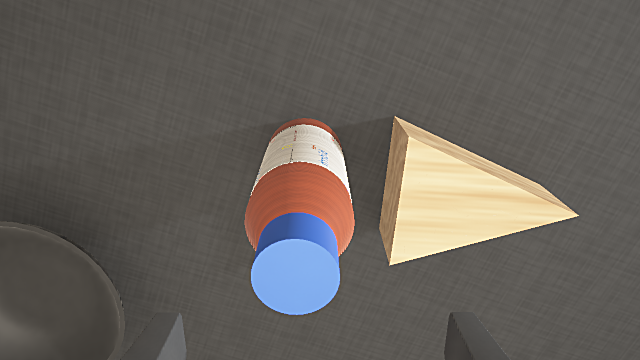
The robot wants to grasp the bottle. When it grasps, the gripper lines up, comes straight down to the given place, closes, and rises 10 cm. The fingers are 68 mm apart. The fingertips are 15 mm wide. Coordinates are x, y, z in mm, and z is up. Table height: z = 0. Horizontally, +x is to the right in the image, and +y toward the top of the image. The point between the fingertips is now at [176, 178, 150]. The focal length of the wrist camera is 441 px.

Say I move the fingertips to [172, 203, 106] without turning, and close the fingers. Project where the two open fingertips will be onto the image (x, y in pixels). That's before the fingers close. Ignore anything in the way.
[198, 181] and [403, 181]

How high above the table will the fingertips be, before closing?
106 mm

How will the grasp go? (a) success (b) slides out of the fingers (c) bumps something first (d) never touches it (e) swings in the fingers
d
